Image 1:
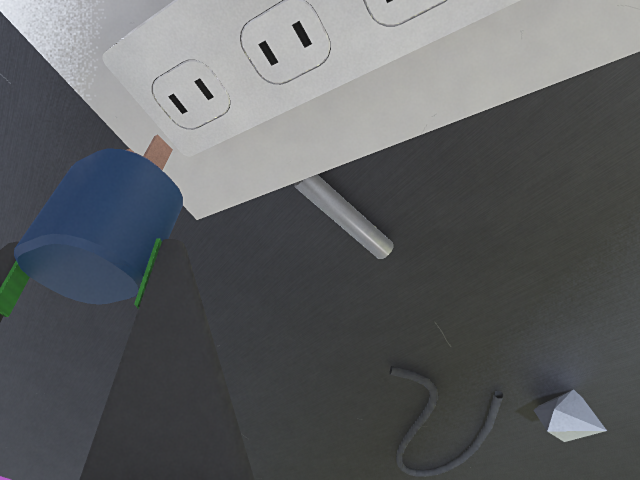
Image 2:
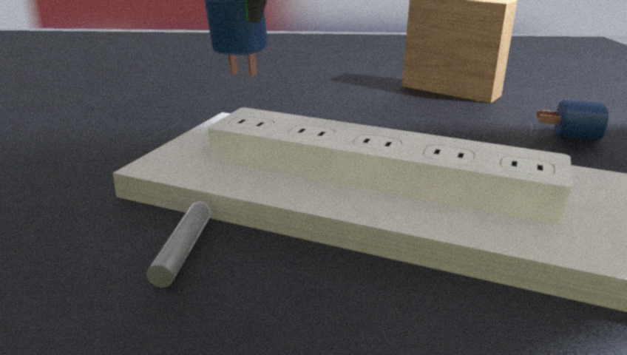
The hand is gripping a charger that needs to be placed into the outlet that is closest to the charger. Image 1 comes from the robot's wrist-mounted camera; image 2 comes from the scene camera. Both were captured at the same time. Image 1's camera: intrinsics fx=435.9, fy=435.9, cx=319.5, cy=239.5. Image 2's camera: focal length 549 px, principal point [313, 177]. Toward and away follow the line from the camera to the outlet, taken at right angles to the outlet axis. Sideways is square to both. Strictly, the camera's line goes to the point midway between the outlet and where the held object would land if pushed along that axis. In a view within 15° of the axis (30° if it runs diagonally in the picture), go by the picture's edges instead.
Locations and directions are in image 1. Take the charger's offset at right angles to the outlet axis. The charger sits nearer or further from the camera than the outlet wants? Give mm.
Further, 3.2 mm.
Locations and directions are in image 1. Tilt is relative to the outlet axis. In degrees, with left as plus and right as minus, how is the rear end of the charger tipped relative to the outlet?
-6.0°
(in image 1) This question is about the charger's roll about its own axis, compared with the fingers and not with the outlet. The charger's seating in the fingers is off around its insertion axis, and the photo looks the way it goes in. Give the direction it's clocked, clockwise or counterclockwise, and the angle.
counterclockwise, 26.9°
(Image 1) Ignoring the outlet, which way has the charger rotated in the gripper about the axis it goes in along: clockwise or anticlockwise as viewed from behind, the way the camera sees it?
anticlockwise
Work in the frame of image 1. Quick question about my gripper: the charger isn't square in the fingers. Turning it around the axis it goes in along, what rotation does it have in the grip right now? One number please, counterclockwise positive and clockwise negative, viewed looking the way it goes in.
26.9°
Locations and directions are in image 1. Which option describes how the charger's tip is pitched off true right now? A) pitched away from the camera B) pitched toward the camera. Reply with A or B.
B
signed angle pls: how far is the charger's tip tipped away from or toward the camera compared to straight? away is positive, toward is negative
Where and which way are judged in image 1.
-4.6°
